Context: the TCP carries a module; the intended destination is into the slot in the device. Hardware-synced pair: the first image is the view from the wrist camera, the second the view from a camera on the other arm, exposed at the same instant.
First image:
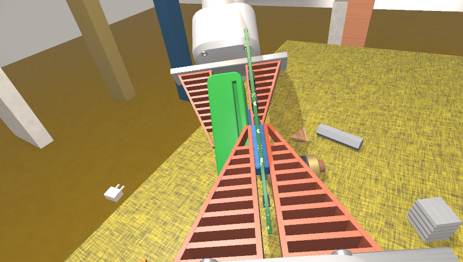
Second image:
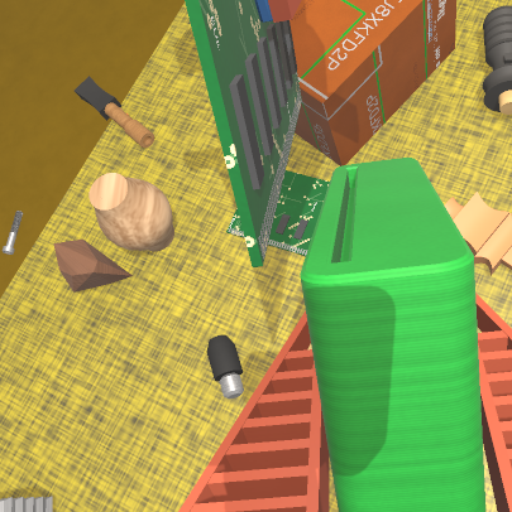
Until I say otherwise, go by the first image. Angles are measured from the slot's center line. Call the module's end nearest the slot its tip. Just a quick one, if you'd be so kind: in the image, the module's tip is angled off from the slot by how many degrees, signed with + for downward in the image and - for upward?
+13°
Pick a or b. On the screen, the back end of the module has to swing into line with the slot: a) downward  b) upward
a
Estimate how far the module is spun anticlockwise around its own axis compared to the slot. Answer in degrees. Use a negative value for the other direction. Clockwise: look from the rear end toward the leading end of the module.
0
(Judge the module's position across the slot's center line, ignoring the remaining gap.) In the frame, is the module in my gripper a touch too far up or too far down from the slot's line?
up
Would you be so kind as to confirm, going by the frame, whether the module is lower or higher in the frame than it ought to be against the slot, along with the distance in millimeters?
Higher, 2.1 mm
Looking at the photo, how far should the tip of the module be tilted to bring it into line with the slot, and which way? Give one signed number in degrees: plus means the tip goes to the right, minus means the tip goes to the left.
-2°
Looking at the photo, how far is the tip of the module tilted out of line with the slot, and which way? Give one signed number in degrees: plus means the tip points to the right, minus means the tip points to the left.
2°
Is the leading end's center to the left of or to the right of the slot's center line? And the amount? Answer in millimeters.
Right, 11.8 mm
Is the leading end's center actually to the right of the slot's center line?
Yes
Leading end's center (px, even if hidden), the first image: (259, 144)
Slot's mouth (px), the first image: (241, 146)
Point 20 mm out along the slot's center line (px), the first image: (239, 148)
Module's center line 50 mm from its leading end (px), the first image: (257, 125)
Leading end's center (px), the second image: (284, 160)
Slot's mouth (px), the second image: (347, 198)
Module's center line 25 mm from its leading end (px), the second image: (259, 31)
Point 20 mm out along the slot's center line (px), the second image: (335, 101)
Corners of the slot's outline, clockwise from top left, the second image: (347, 168), (356, 167), (347, 257), (330, 259)
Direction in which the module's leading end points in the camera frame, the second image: [0.13, 0.82, 0.56]
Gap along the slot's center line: 9.8 mm
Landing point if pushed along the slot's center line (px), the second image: (292, 205)
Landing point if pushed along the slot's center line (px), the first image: (259, 143)
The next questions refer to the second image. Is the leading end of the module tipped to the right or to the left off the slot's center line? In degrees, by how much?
Right, 1°
